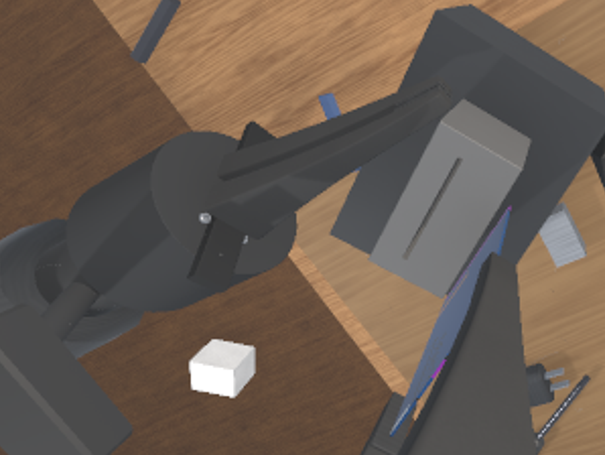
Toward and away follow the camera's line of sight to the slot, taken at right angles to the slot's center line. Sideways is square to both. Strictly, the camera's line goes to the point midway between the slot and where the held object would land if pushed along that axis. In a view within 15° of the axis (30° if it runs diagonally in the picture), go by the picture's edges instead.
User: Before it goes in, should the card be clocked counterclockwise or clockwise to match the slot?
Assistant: counterclockwise

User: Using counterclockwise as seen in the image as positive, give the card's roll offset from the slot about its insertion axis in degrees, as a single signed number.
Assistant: -3

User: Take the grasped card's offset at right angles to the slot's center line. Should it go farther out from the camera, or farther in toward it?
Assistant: Farther in toward the camera, 7.5 mm.

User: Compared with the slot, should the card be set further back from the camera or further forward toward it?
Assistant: Further forward

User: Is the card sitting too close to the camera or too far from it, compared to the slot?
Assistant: Too far

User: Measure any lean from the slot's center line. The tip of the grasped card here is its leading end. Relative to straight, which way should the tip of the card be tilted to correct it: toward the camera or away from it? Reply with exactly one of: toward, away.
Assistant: toward

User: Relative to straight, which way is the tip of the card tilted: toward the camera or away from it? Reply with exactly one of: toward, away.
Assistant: away

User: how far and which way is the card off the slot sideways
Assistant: 25.9 mm right

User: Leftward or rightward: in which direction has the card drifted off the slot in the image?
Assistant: Rightward
